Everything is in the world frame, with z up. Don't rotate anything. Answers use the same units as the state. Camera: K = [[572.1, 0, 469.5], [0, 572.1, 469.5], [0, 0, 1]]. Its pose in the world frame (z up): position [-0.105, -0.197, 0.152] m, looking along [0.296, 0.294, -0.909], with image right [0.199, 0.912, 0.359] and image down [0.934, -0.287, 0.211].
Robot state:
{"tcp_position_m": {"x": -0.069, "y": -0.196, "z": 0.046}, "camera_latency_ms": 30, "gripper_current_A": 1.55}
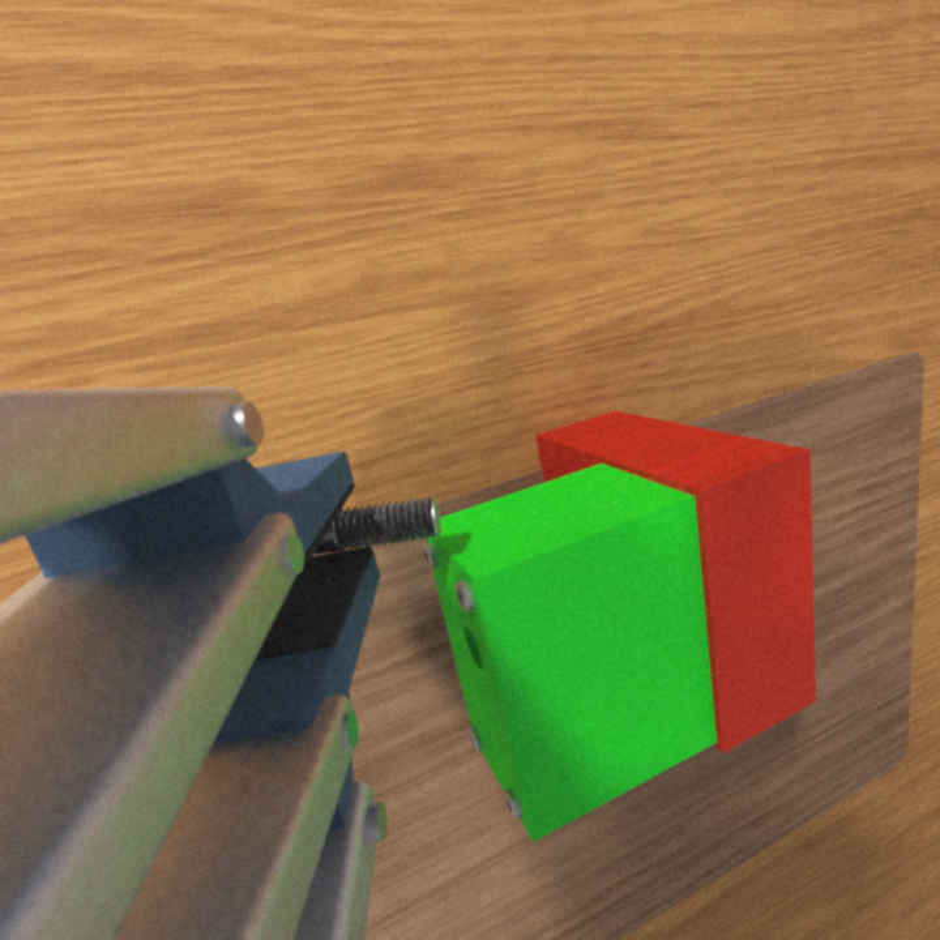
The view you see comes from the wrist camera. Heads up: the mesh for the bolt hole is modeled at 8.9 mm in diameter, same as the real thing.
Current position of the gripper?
{"x": -0.069, "y": -0.196, "z": 0.046}

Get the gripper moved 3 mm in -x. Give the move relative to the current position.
{"x": -0.003, "y": 0.000, "z": 0.000}

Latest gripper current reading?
1.55 A
